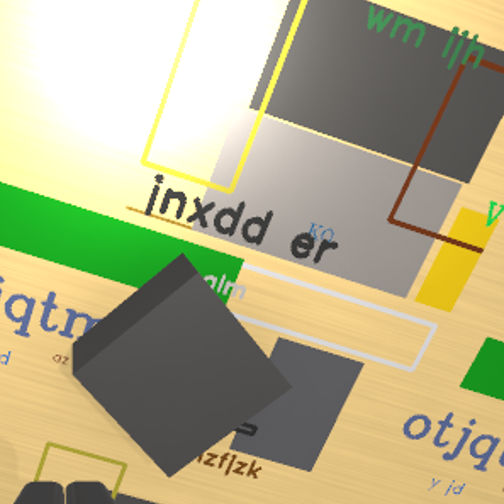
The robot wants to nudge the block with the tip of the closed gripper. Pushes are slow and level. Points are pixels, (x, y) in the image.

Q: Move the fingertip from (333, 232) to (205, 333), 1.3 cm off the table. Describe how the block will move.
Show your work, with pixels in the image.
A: In the image, it goes mostly left.
The center of mass is at (175, 364). Projected to the push's height, it's at (173, 360).
The push's line passes through the center of mass.
Pushing left, through the center of mass, slides it with almost no turn.
Answer: It slides along with almost no turn.
